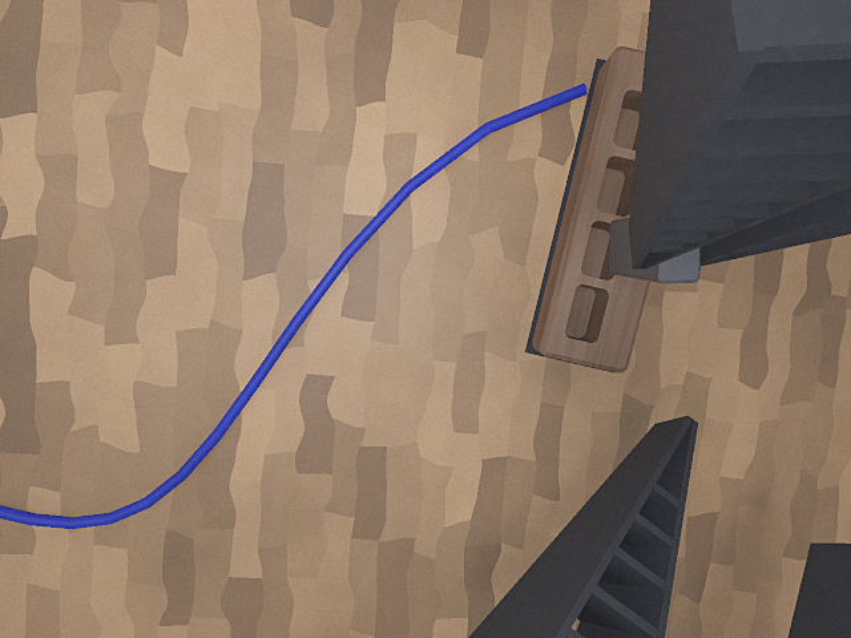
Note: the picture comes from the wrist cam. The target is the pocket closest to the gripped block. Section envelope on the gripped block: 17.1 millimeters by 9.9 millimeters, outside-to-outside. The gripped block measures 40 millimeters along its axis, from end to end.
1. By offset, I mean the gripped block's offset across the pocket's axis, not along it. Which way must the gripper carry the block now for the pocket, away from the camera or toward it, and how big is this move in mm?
Toward the camera, 4 mm.
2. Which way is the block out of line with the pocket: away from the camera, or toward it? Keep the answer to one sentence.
It is out of line away from the camera.
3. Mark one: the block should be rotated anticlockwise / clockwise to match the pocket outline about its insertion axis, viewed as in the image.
clockwise
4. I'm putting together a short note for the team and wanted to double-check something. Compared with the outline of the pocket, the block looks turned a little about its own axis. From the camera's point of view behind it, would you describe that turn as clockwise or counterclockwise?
Counterclockwise
